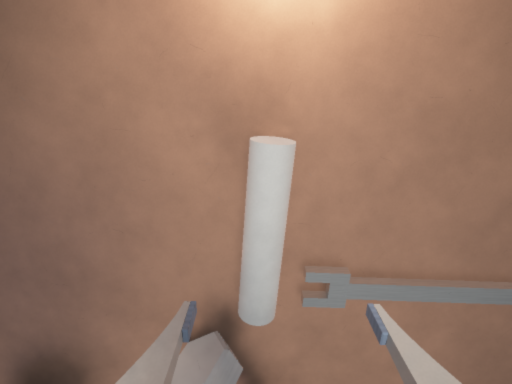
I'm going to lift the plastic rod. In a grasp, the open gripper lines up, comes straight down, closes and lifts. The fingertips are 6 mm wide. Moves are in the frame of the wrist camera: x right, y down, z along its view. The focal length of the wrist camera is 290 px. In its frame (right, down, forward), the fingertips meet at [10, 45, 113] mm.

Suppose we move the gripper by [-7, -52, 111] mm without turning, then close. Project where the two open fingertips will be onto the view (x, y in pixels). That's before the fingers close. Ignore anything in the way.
[217, 182] and [302, 183]

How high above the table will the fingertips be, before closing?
7 mm

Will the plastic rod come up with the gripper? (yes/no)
yes

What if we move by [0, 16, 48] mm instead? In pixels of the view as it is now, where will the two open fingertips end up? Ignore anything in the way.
[214, 300] and [333, 302]

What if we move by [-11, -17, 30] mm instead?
[186, 247] and [320, 248]

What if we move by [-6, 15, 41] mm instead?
[200, 303] and [325, 305]

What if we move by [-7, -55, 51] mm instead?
[202, 173] and [318, 174]
